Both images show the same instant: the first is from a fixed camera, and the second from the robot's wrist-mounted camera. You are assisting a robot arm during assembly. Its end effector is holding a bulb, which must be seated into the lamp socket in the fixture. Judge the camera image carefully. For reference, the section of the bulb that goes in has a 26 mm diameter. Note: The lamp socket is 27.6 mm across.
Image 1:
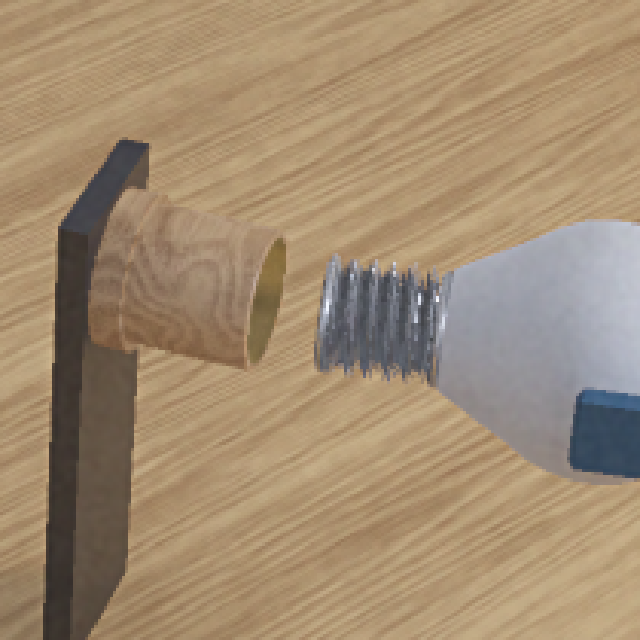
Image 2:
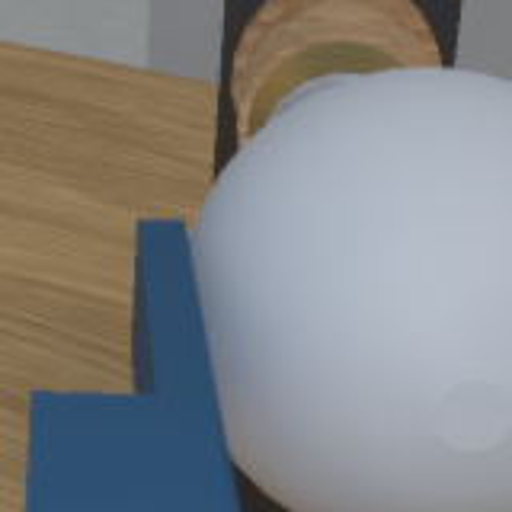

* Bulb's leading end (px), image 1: (323, 312)
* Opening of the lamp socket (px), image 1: (267, 300)
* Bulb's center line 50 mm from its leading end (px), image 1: (562, 346)
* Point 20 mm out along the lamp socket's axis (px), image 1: (358, 321)
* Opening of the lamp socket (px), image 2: (338, 130)
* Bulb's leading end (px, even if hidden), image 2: (342, 155)
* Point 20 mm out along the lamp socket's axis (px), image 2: (340, 170)
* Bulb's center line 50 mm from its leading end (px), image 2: (406, 282)
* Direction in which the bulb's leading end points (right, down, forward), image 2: [0.04, -0.36, 0.93]
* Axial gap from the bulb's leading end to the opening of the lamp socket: 12.2 mm
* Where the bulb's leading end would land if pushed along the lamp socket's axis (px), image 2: (340, 131)
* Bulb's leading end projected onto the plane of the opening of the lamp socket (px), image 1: (267, 300)

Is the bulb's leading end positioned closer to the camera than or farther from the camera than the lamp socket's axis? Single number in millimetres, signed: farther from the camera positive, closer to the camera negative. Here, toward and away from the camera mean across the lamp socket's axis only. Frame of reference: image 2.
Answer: 0.2

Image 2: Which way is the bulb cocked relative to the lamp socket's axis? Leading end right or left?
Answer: Left

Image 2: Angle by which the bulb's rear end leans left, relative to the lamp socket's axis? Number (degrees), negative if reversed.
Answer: -7.6

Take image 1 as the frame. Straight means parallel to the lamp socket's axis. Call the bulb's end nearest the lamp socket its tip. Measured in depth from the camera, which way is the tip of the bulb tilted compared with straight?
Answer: Toward the camera

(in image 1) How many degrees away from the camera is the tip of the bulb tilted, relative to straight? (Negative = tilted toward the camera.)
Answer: -6.0°

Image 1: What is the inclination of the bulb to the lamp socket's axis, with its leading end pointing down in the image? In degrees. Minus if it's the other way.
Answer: 4.6
